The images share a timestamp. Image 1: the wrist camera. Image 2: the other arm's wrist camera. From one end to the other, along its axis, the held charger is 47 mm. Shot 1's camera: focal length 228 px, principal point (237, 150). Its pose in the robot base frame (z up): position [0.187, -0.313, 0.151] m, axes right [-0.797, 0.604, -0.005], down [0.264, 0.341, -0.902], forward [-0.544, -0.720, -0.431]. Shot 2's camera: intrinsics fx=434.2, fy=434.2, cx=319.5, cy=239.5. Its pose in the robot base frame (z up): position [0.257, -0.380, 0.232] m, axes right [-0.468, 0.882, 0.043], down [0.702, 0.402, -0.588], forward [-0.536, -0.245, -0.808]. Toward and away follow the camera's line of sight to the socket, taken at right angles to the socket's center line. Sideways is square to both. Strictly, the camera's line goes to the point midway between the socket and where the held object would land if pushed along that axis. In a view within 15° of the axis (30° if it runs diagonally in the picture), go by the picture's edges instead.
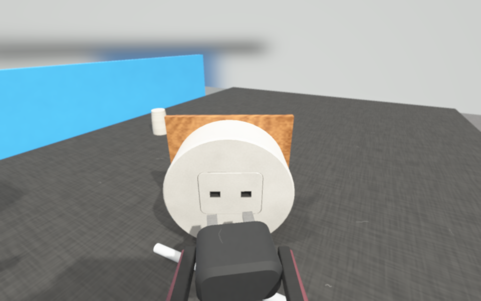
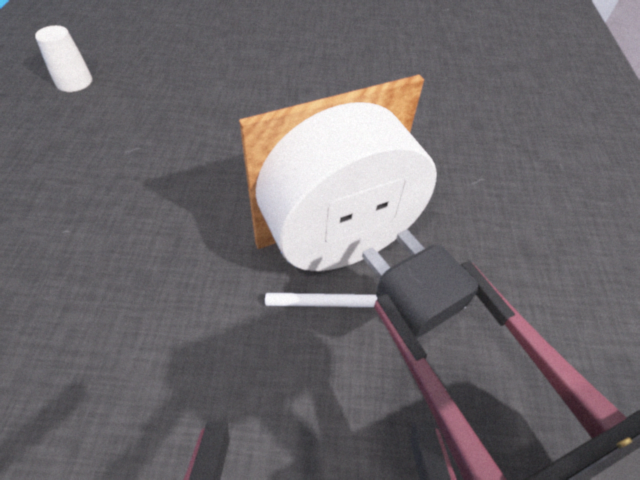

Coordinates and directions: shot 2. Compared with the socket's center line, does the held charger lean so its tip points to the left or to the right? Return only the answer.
Left
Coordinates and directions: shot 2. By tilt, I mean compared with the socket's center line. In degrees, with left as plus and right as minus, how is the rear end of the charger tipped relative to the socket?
-6.5°
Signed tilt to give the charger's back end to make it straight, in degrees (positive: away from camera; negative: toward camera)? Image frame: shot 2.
-3.8°
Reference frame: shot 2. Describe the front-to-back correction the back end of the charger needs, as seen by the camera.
Leaning toward the camera
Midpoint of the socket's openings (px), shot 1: (230, 194)
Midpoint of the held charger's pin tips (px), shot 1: (229, 215)
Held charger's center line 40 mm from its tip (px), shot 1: (238, 273)
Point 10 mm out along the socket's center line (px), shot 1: (230, 203)
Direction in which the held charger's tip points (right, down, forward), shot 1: [-0.13, -0.43, 0.89]
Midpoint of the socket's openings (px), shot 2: (364, 212)
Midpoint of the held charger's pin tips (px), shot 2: (384, 241)
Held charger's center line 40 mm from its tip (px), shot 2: (435, 302)
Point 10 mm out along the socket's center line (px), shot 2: (373, 225)
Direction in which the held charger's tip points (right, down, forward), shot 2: [-0.53, -0.70, 0.47]
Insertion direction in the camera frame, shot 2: [-0.42, -0.74, 0.52]
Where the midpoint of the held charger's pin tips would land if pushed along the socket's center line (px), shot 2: (364, 212)
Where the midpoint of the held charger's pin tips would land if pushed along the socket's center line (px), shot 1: (230, 194)
